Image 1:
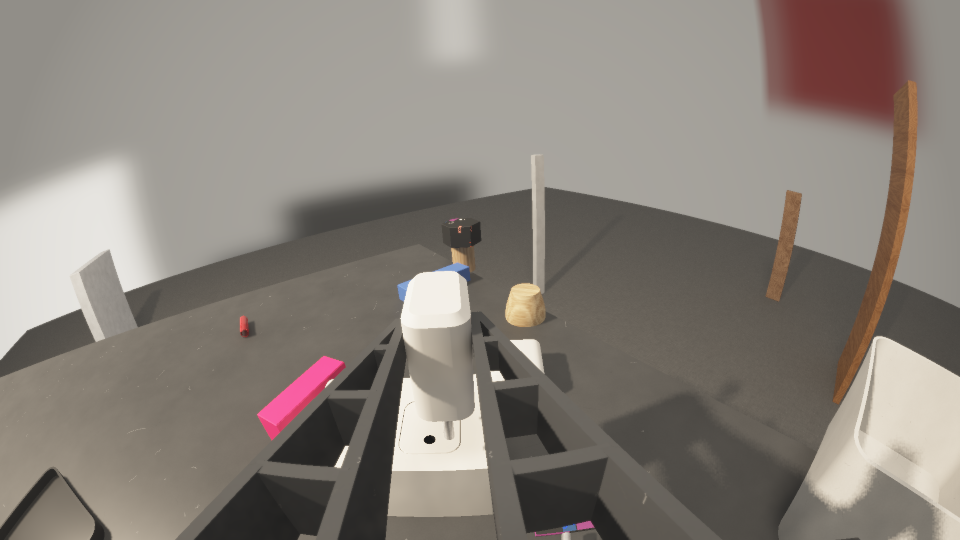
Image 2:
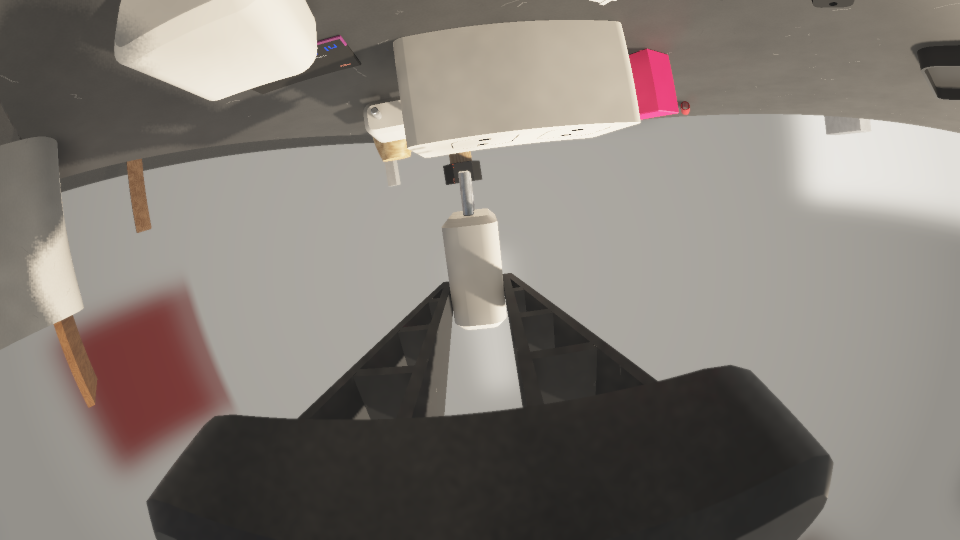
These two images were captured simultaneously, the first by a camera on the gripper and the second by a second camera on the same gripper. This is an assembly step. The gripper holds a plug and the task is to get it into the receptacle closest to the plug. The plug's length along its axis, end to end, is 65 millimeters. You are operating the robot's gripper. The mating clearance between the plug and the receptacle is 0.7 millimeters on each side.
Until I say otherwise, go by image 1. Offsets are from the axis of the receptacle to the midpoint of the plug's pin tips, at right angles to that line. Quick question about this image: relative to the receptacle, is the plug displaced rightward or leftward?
It's displaced rightward.
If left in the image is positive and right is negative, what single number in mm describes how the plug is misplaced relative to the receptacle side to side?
-9 mm
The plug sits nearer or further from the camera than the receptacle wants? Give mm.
Nearer, 11 mm.
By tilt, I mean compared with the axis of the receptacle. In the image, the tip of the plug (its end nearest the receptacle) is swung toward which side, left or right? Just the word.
left
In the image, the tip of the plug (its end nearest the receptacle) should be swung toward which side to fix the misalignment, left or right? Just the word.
right
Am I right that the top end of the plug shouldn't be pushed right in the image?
Yes
